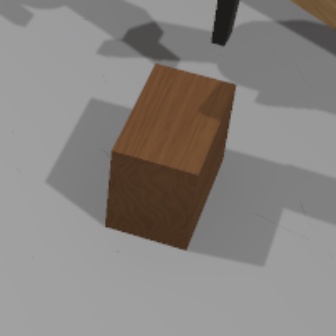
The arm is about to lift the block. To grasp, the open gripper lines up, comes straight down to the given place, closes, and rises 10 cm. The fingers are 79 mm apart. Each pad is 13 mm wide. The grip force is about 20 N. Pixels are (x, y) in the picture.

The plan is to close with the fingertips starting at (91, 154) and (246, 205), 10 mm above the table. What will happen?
It's held firmly, and lifts cleanly.
